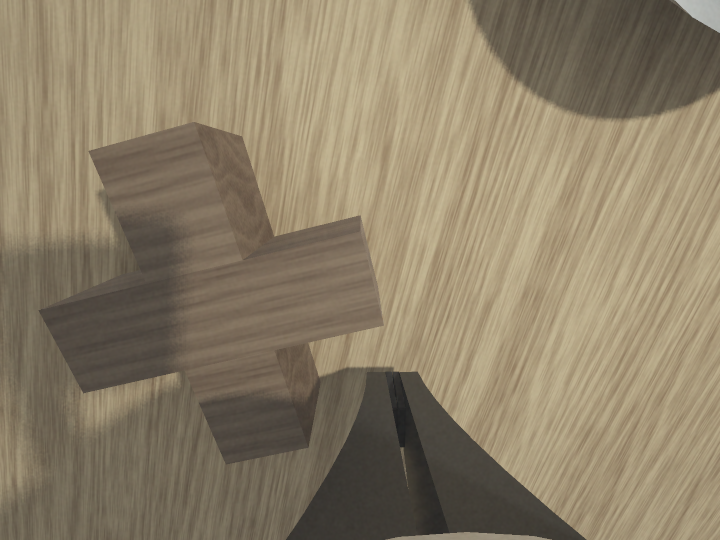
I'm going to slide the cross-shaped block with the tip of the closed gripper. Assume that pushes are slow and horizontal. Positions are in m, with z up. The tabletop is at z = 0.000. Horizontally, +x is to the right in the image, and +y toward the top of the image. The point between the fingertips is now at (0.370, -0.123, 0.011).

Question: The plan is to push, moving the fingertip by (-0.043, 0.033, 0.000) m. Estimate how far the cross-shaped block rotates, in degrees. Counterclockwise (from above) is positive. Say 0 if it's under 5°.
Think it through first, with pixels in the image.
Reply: The push goes from (391, 388) to (259, 299).
In the image, it goes mostly left.
The center of mass is at (234, 296). Projected to the push's height, it's at (240, 290).
The push's line passes through the center of mass.
Pushing left, through the center of mass, slides it with almost no turn.
Answer: 0

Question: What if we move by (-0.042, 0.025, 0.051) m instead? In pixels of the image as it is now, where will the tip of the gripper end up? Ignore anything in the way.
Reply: (190, 439)
